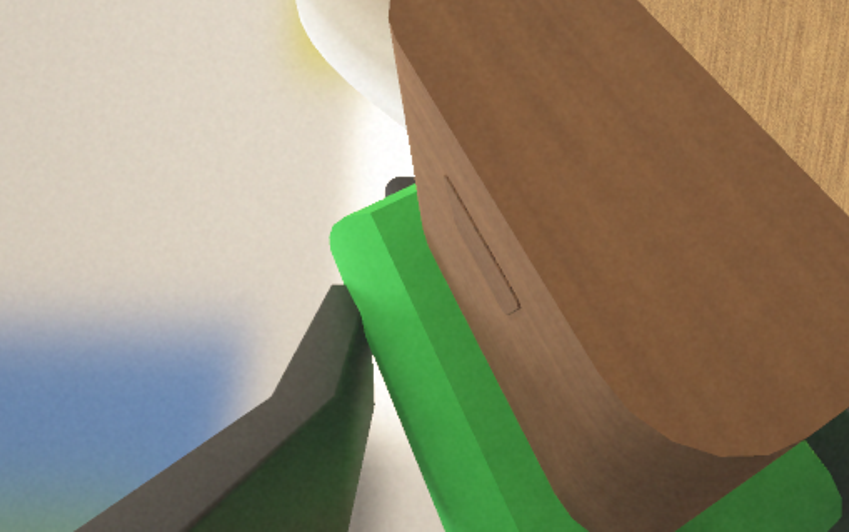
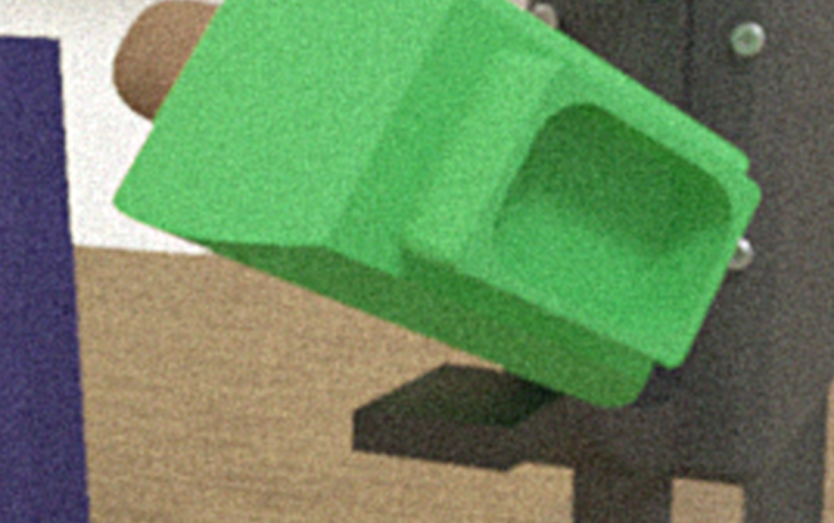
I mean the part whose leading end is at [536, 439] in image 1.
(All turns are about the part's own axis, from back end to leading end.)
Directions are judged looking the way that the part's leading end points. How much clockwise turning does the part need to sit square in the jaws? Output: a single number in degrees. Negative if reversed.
28
